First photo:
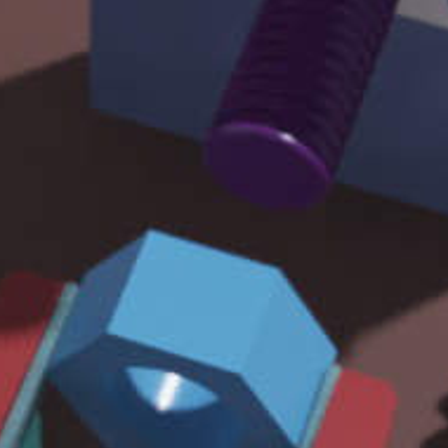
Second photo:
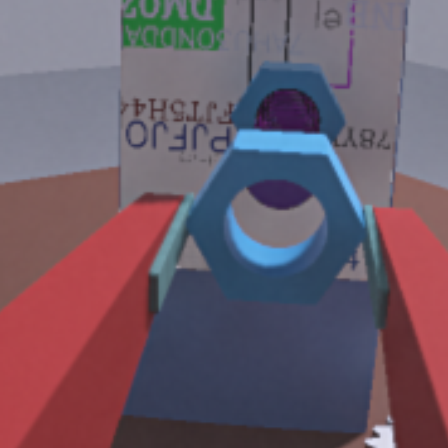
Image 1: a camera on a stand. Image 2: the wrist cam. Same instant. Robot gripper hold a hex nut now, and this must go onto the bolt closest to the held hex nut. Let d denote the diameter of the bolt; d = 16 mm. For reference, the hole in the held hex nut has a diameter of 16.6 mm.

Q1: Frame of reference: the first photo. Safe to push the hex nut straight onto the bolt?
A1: Yes. It's lined up and straight, so push it straight on.
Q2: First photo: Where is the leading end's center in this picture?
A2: [210, 310]
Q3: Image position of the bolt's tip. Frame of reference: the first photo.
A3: [263, 172]
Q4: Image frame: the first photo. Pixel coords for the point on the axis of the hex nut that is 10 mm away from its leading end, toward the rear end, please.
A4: [181, 384]
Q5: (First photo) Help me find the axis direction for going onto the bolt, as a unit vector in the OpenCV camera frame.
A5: [0.32, -0.74, 0.60]
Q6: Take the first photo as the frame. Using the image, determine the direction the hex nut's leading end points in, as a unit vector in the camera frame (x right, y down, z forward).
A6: [0.32, -0.74, 0.60]
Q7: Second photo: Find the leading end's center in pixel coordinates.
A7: [278, 203]
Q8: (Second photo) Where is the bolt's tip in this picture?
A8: [281, 173]
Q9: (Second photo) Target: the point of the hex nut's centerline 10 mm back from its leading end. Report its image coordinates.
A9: [276, 221]
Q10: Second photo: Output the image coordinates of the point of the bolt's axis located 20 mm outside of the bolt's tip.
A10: [278, 204]
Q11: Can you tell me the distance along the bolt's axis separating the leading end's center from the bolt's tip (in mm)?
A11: 19.6
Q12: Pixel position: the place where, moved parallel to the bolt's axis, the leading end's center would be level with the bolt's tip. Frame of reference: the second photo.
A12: [282, 173]
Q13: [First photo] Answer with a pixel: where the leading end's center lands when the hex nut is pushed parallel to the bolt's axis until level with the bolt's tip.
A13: [264, 172]
